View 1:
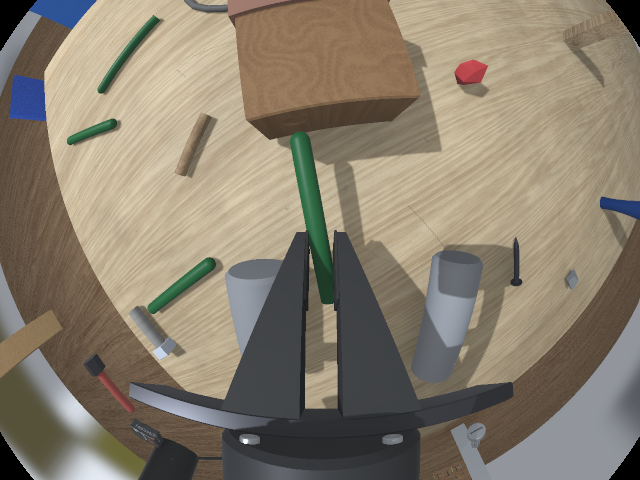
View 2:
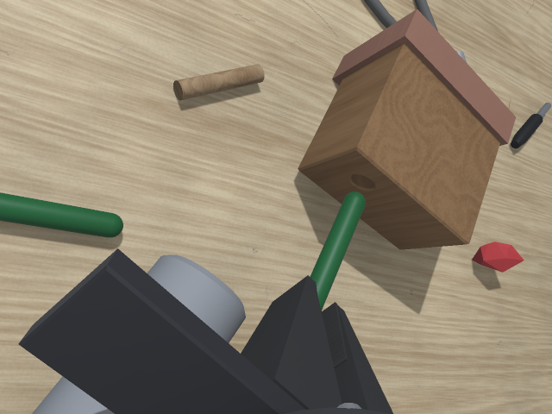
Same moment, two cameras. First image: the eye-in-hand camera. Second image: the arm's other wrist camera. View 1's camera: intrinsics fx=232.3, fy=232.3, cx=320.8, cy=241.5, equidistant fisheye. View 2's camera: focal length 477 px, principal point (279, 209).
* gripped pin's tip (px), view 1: (298, 132)
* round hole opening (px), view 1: (295, 121)
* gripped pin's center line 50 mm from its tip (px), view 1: (322, 260)
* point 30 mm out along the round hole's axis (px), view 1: (309, 198)
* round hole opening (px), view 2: (362, 182)
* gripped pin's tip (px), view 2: (358, 193)
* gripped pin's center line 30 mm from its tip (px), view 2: (326, 268)
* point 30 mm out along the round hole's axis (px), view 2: (330, 255)
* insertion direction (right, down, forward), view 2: [0.41, -0.83, 0.38]
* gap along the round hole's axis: 4.6 mm
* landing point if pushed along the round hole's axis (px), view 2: (362, 183)
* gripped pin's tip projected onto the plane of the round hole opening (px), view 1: (296, 121)
